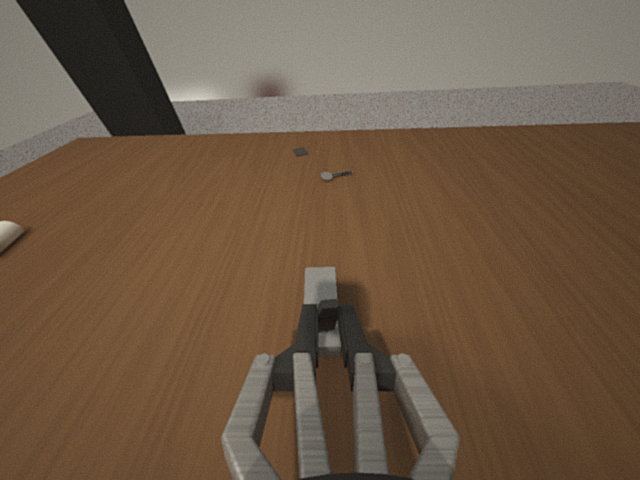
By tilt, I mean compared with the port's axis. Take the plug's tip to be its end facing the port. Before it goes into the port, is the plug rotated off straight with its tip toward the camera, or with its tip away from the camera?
It's rotated with its tip away from the camera.
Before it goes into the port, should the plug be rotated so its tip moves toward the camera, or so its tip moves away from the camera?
It should be rotated so its tip moves toward the camera.
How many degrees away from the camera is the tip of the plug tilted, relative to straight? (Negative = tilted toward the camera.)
5°
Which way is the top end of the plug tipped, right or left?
It's tipped right.
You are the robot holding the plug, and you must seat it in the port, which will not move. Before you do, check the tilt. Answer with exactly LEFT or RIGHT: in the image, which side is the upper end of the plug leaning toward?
RIGHT
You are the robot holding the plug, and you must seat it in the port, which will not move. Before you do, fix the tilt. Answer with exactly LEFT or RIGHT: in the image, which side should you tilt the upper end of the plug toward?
LEFT
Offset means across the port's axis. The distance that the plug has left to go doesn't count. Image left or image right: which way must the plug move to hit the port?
Image left
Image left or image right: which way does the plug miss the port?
Image right
